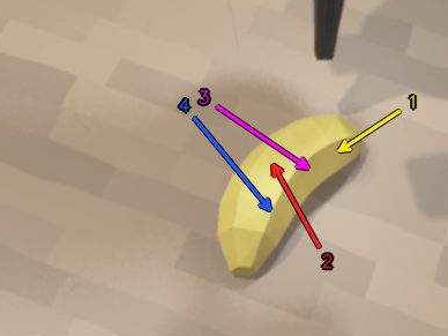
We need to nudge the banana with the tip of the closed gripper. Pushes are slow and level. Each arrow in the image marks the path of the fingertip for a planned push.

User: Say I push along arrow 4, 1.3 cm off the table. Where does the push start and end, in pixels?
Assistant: From [194, 118] to [269, 209]

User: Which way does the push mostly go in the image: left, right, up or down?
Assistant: down

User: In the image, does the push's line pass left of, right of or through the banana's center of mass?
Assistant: Left of it

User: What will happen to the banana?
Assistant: It slides, and turns counterclockwise by about 35° (seen from above).
